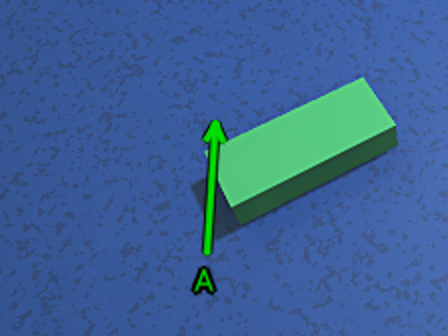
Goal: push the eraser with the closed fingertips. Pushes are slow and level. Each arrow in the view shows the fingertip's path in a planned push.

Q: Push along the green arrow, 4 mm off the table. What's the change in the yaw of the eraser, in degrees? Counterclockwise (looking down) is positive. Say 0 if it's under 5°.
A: -22

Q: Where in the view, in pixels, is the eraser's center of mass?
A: (304, 148)

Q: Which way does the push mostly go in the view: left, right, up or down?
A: up

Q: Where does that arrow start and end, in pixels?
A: From (207, 252) to (215, 123)
